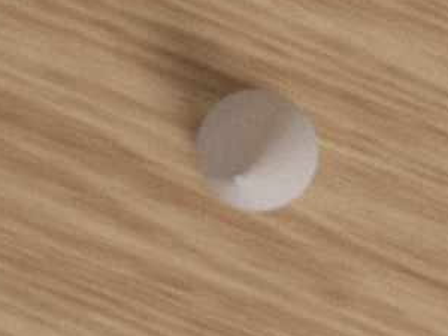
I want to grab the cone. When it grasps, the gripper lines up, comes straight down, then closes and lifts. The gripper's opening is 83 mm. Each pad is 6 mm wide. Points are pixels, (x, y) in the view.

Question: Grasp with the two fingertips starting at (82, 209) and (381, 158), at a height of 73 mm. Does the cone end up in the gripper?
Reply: No
